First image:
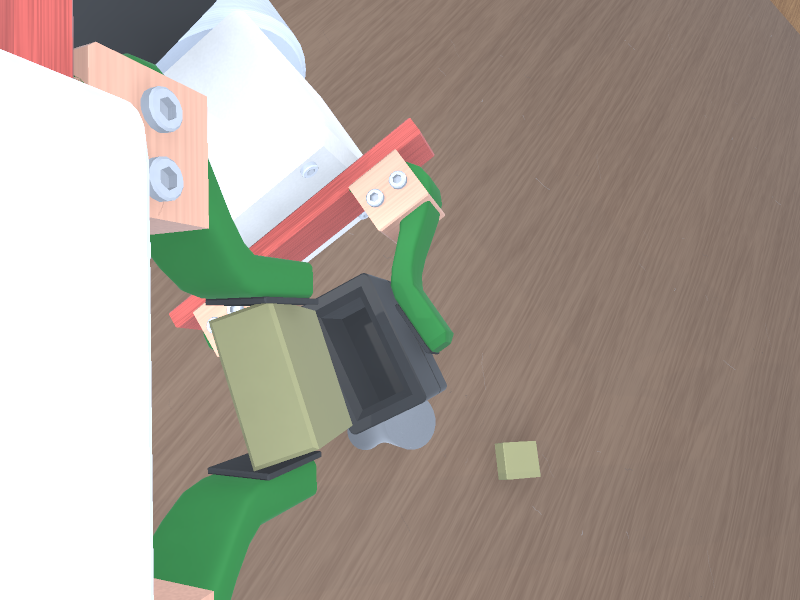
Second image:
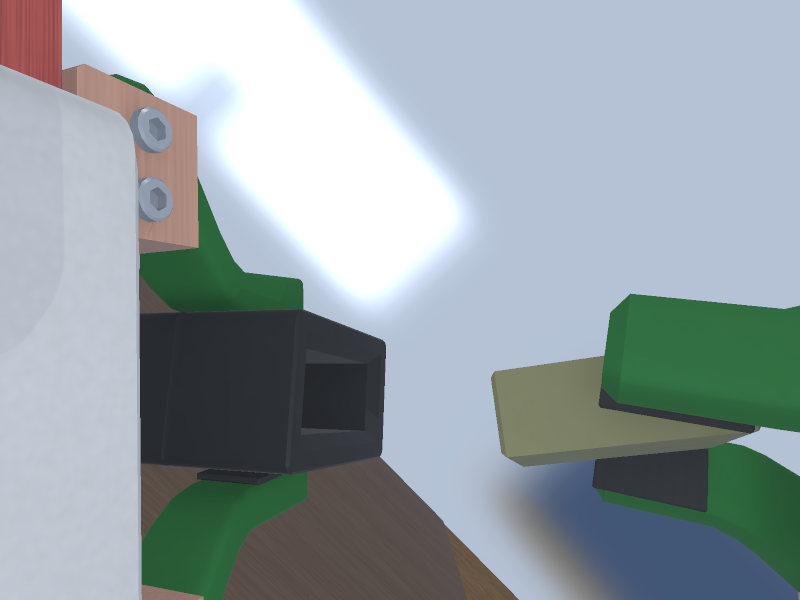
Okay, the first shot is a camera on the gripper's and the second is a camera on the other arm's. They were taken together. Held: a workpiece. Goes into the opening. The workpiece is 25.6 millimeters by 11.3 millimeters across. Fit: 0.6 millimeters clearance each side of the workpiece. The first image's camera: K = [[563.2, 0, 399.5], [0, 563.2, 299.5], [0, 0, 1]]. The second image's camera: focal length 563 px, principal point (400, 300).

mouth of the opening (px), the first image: (359, 353)
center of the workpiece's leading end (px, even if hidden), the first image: (309, 375)
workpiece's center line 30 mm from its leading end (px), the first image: (262, 383)
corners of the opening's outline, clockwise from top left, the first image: (317, 317), (357, 296), (402, 390), (360, 411)
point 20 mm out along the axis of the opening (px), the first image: (330, 356)
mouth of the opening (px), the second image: (347, 394)
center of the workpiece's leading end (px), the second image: (506, 425)
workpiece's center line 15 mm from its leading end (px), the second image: (609, 412)
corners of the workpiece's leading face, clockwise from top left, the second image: (490, 377), (509, 404), (518, 463), (501, 453)
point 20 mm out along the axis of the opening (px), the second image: (468, 397)
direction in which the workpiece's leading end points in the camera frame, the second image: [-0.96, 0.17, 0.24]
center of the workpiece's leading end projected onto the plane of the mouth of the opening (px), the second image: (352, 419)
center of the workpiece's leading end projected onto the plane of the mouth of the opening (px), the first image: (349, 368)
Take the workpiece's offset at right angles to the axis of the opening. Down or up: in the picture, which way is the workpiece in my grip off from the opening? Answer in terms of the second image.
down
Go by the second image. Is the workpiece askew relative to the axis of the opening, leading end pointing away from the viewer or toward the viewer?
toward
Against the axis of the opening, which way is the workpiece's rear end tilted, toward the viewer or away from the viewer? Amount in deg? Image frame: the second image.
away, 2°
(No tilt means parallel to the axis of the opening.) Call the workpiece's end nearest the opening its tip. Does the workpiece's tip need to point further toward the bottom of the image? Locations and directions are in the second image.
No
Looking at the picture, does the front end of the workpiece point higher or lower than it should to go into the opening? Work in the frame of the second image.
lower
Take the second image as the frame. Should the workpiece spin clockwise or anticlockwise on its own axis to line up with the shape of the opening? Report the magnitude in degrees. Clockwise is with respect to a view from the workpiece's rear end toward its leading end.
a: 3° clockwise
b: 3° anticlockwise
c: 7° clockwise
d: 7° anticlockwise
d
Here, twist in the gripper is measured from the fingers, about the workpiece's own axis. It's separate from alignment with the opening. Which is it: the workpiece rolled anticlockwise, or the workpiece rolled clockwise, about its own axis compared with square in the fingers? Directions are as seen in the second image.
anticlockwise
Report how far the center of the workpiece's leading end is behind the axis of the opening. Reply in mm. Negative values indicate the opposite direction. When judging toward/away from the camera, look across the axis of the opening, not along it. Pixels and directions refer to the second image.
2
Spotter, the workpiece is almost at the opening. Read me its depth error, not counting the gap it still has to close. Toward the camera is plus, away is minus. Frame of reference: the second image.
-2 mm
